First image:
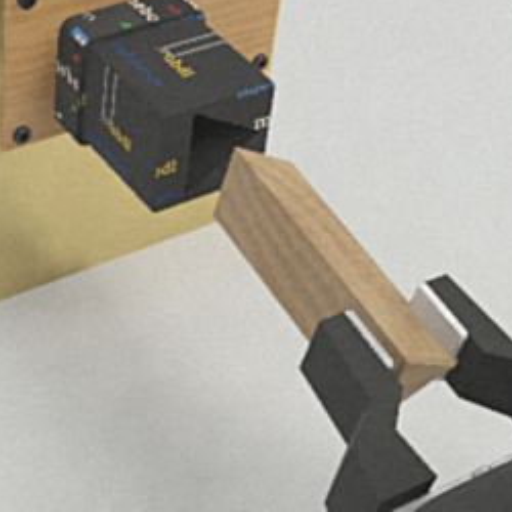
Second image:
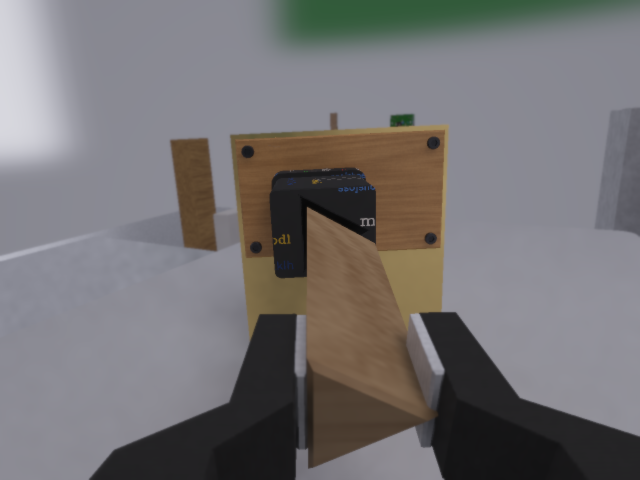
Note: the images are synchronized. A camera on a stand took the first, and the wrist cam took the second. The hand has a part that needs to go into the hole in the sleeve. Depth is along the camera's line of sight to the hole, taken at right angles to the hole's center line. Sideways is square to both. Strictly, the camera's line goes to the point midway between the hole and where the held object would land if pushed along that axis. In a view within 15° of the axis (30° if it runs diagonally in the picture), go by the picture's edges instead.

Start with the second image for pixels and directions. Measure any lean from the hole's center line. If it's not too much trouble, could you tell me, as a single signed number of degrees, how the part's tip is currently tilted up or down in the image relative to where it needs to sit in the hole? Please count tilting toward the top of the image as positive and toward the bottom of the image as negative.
+9°
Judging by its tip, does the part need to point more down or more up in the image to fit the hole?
down
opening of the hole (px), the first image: (214, 148)
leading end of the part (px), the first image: (244, 172)
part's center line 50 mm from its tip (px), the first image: (362, 320)
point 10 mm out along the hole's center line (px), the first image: (236, 169)
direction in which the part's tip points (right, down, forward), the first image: [-0.47, -0.62, 0.63]
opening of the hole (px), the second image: (324, 233)
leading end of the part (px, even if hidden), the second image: (329, 242)
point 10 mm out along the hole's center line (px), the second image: (325, 240)
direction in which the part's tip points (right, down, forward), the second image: [-0.02, -0.41, 0.91]
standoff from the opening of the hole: 11.9 mm
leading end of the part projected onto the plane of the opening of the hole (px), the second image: (327, 233)
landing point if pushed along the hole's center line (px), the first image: (217, 147)
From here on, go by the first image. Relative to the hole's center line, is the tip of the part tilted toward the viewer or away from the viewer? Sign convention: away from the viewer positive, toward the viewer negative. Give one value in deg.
-6
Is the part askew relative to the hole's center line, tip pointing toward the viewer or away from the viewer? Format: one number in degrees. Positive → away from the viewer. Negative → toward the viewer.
-6
